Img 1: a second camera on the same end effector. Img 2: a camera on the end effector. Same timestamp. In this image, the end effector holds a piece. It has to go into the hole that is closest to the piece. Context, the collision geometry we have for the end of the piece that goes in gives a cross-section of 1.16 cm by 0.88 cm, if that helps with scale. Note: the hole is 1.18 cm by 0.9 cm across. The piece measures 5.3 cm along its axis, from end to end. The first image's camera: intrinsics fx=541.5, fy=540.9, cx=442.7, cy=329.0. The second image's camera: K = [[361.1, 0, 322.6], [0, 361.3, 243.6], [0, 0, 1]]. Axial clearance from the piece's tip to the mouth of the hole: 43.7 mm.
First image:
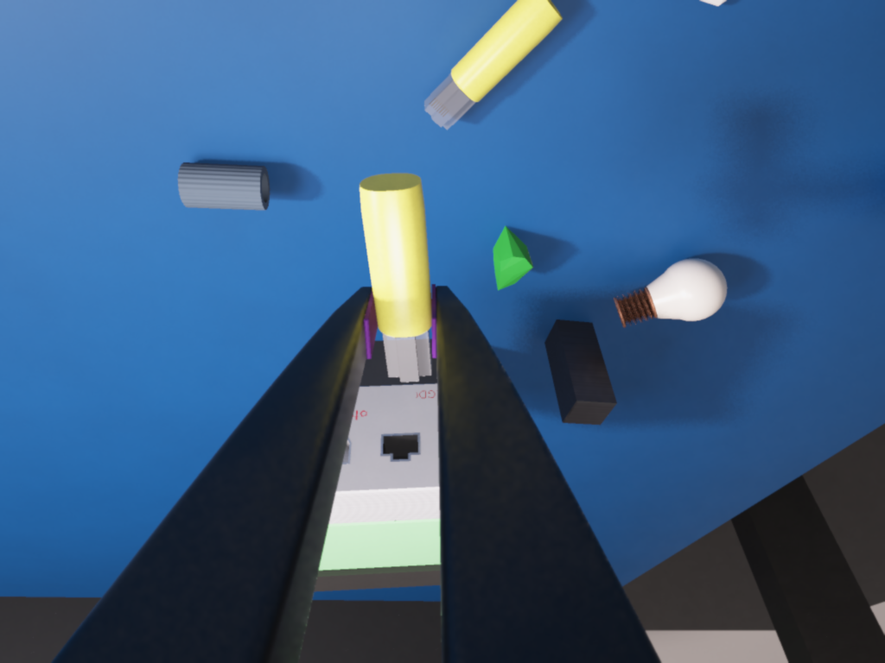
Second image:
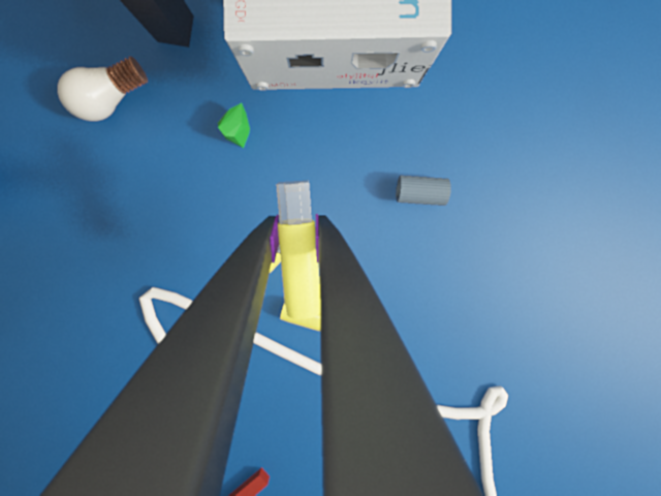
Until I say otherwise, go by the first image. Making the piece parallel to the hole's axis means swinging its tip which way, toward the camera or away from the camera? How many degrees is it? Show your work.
Tip at [410, 369]
50 mm back along its center line: [391, 194]
If it were straight, that would be at [400, 224]
The difference has a component of 36.5 px away from the camera
At about 2.86 px/mm, that's 36.5 / 2.86 = 12.8 mm
Its tail end leans asin(12.8 / 50) = 15° that way, so its tip points toward the camera
So: away, 15°

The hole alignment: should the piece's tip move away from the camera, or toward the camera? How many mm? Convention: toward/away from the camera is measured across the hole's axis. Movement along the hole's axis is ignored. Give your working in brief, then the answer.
The first image: tip at [410, 369], hole at [400, 444]
The second image: tip at [292, 182], hole at [305, 62]
Let g be the gap along the axis, d the offset away from the first image's camera, and s the offset to the right in the first image
s ≈ 5.1 mm
In the first image it looks 19.7 mm out along the axis: 0.48 g + 0.87 d - 0.02 s = 19.7
In the second image it looks 39.4 mm out along the axis: 0.91 g + 0.41 d + 0.06 s = 39.4
Solving: g = 43.5 mm, d = -1.3 mm
So: away, 1.3 mm

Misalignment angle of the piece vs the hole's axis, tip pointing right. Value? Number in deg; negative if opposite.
1
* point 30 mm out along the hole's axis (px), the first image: [394, 394]
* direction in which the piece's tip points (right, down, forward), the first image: [0.05, 0.82, 0.57]
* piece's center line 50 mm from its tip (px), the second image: [302, 305]
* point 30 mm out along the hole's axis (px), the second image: [306, 144]
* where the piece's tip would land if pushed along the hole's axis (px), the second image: [291, 61]
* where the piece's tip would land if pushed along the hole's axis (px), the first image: [416, 446]

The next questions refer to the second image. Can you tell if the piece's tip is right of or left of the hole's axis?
left

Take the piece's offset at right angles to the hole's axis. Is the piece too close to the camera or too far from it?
Too close

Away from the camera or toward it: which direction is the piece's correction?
Away from the camera.
